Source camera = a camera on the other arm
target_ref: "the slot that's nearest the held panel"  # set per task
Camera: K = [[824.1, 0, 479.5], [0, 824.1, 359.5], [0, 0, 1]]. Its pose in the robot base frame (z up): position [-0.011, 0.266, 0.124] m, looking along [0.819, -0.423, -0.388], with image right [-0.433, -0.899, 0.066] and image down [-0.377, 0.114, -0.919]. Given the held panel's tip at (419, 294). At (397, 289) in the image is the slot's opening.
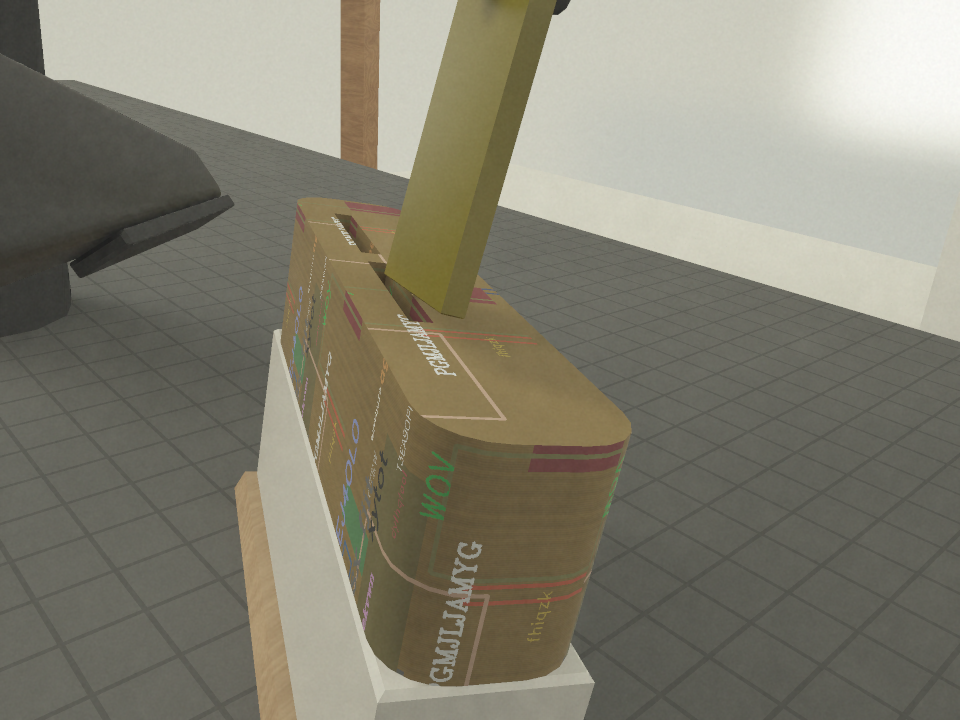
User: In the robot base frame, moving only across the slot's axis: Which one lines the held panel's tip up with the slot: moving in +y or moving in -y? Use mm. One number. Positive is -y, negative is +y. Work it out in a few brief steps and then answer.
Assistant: Move right ≈ -3.7 mm, along [-0.41, -0.90, -0.13]
Move away from the camera ≈ 12.7 mm, along [0.91, -0.41, -0.04]
y: -3.7 × -0.9 + 12.7 × -0.41 = -1.9 mm
Answer: +1.9
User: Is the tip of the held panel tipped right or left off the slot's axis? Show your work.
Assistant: Tip at (419, 294)
30 mm back along its center line: (474, 99)
If it were straight, that would be at (455, 93)
The difference has a component of 19.9 px right
At about 6.94 px/mm, that's 19.9 / 6.94 = 2.9 mm
Its back end leans asin(2.9 / 30) = 6° that way, so its tip points left
Answer: left
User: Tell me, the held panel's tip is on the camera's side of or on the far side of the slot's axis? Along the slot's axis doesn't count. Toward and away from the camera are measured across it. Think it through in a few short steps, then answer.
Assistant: Tip at (419, 294), slot at (397, 289)
Gap along the axis ≈ 3.5 mm
Pushed straight in, it lands at (416, 315)
Its miss has a component of 22.8 px towards the camera
Scale that way ≈ 1.8 px/mm
Offset = 22.8 / 1.8 = 12.7 mm
Answer: camera's side
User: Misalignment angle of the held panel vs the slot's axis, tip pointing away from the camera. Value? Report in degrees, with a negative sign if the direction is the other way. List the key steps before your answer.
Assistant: If it were straight, the held panel would be seen about 74° from end-on
It's seen about 83° from end-on
Its back end leans 83 - 74 = 9° away from the camera, so its tip points towards the camera
Answer: -9
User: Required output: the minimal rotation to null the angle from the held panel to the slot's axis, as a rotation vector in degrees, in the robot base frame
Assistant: [-9, -6, -1]
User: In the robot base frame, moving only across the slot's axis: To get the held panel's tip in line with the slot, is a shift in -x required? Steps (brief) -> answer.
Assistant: Move right ≈ -3.7 mm, along [-0.41, -0.90, -0.13]
Move away from the camera ≈ 12.7 mm, along [0.91, -0.41, -0.04]
x: -3.7 × -0.41 + 12.7 × 0.91 = 13.1 mm
Answer: no
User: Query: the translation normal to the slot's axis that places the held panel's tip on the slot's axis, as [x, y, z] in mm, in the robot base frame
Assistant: [13.1, -1.8, 0.0]
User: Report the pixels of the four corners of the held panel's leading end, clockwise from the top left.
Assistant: (384, 274), (403, 279), (464, 319), (440, 314)
